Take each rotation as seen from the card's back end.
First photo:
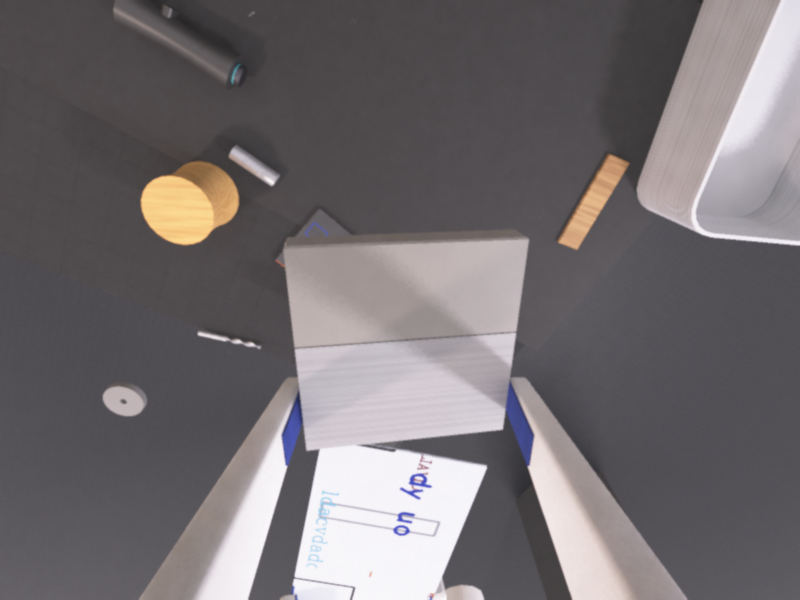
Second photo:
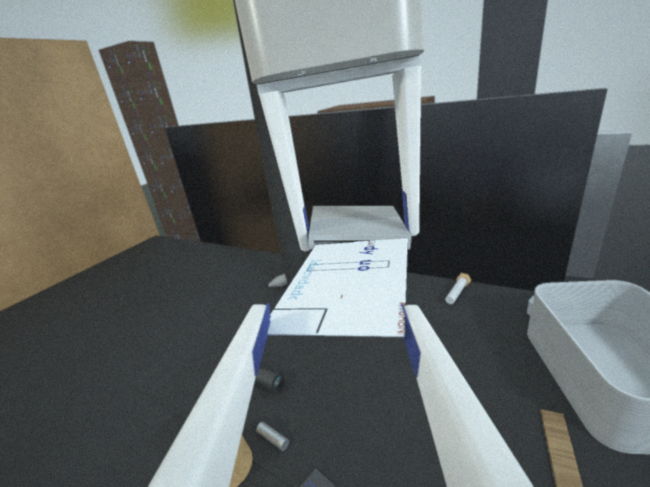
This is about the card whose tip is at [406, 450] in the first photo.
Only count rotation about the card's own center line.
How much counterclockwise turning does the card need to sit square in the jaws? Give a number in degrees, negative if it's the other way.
-10

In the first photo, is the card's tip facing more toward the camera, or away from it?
Toward

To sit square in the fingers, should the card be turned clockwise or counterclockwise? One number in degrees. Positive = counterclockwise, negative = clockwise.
-10
